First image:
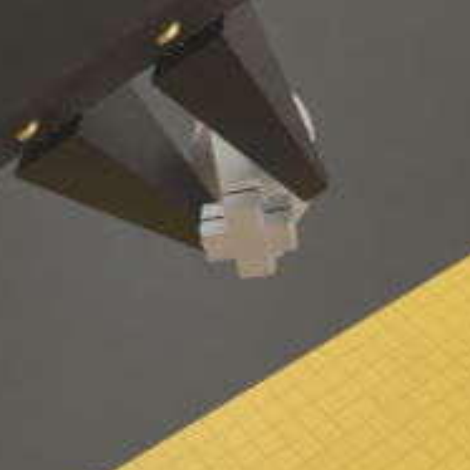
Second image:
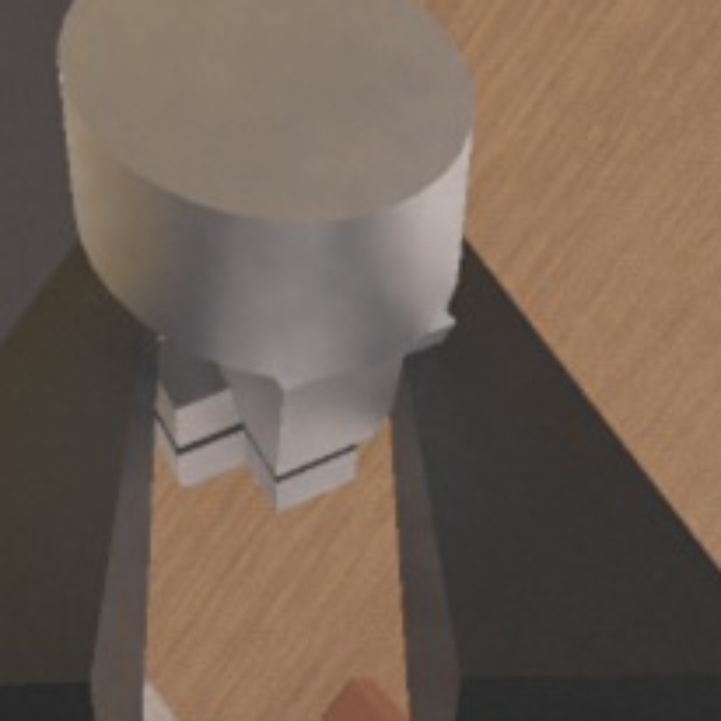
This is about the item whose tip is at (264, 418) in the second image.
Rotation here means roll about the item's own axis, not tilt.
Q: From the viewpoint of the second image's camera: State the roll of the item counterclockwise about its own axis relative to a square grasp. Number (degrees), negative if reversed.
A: 26

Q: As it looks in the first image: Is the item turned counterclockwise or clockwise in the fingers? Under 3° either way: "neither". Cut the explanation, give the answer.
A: Clockwise

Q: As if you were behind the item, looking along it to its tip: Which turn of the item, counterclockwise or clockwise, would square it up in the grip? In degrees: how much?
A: Clockwise, 26°

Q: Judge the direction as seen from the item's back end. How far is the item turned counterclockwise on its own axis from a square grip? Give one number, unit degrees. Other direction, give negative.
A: 26
